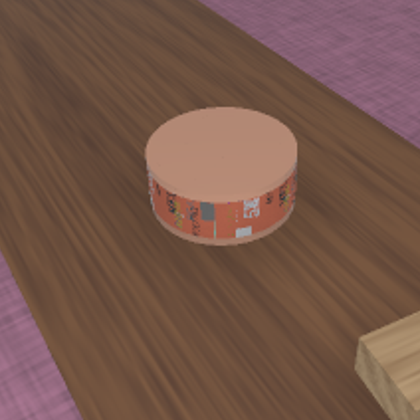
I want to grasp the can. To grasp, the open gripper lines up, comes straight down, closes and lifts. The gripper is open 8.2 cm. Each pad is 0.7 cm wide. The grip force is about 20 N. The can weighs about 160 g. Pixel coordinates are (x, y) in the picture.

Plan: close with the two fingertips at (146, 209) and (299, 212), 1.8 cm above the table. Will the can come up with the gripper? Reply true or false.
false
